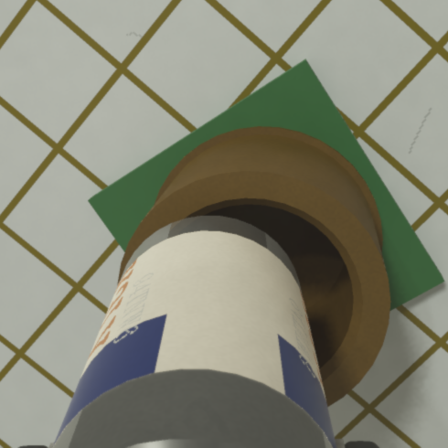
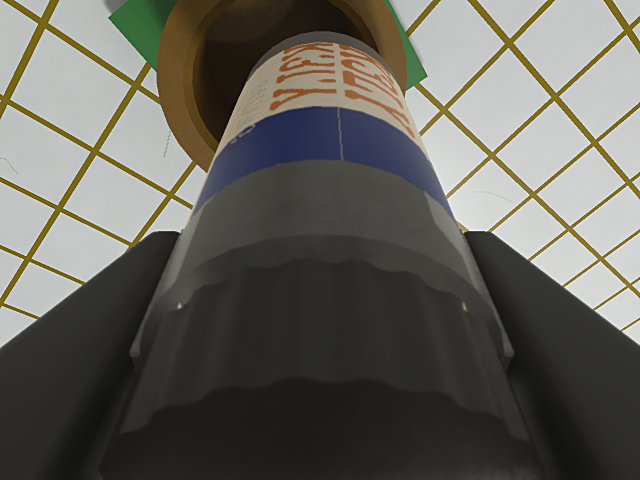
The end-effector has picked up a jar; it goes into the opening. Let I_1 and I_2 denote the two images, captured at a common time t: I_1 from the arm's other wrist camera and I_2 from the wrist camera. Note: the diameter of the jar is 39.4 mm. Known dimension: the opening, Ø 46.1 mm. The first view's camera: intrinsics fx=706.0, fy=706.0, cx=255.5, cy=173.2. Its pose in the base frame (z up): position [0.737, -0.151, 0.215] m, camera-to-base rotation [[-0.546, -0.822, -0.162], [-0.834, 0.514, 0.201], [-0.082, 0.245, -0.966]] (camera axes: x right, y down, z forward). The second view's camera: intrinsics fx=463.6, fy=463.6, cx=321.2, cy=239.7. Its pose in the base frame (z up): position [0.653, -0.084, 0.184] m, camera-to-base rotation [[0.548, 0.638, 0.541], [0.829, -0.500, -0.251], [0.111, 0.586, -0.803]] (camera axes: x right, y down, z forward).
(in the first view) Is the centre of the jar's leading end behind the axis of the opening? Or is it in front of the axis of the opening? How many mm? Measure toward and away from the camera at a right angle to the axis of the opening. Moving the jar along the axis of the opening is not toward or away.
In front, 2 mm
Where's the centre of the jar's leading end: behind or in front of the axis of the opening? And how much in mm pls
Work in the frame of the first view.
In front, 2 mm
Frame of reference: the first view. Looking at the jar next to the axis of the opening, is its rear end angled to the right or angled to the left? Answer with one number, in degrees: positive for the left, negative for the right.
-6
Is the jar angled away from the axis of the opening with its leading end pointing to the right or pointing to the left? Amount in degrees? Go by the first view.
Left, 6 degrees
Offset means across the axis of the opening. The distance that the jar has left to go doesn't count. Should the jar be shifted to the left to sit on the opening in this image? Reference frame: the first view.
No
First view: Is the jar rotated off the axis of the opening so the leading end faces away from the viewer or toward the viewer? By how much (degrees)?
Away, 2 degrees
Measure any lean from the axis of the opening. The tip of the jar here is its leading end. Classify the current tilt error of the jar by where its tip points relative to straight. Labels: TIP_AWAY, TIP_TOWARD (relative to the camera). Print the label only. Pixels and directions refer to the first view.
TIP_AWAY
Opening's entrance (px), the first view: (251, 303)
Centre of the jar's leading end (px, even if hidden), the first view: (210, 298)
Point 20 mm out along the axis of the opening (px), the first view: (242, 346)
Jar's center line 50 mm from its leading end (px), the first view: (199, 437)
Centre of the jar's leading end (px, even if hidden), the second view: (321, 114)
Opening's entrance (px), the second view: (285, 92)
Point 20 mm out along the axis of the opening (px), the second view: (289, 122)
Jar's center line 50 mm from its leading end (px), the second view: (321, 230)
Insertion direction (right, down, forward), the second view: [-0.11, -0.59, 0.80]
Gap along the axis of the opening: 6 mm
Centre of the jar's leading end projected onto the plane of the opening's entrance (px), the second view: (319, 105)
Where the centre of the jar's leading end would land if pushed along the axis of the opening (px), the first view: (214, 287)
